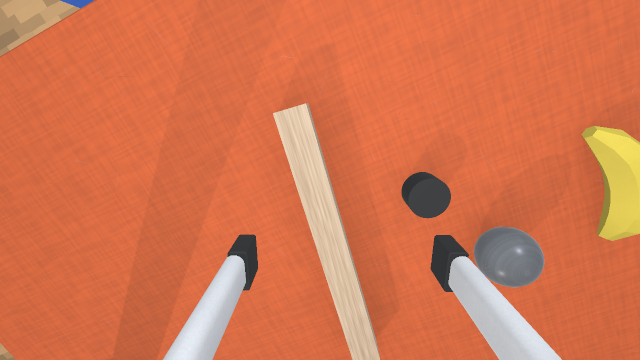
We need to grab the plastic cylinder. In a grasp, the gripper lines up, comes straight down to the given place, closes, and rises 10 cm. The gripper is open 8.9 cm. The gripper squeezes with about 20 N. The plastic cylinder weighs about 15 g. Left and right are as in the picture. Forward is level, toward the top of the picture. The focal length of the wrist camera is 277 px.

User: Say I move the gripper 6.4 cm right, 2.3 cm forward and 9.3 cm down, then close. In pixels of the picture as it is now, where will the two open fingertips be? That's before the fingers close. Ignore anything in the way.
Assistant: [361, 167] and [472, 167]

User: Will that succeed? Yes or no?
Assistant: No
